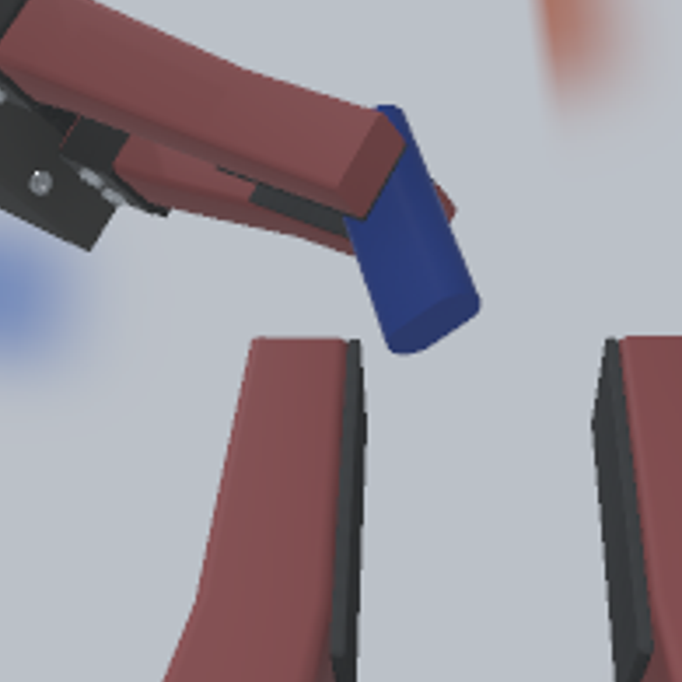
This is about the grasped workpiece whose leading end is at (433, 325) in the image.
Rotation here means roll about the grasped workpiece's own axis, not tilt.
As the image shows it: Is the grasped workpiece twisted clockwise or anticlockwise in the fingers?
Anticlockwise
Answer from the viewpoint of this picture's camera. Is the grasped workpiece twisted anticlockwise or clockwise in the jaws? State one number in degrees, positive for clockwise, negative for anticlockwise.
-14
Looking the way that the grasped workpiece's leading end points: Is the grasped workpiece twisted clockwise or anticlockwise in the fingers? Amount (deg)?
14° clockwise
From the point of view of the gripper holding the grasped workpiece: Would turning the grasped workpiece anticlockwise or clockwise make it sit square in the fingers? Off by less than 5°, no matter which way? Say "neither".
Anticlockwise
